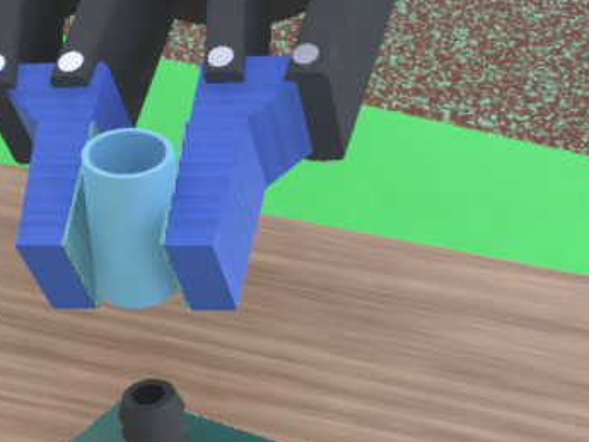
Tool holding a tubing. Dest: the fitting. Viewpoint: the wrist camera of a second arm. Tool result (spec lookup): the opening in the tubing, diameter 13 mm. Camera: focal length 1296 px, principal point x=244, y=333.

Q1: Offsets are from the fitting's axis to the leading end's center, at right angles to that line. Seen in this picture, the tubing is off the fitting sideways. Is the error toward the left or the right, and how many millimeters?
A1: Toward the right, 2 mm
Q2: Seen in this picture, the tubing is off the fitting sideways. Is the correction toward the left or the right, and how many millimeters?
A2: Toward the left, 2 mm
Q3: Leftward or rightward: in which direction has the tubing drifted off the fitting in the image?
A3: Rightward
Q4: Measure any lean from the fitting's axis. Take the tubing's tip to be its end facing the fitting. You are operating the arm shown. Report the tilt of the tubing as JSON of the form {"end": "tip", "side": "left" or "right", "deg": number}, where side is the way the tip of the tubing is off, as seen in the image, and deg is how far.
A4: {"end": "tip", "side": "left", "deg": 5}
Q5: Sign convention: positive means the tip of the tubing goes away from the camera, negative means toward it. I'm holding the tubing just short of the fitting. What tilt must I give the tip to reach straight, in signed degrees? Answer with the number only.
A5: -8
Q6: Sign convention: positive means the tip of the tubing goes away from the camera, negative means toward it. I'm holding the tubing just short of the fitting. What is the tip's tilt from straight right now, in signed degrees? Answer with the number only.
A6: 8
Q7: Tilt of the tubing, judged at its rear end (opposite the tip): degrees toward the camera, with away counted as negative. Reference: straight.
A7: 8°
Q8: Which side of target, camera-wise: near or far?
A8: Far.
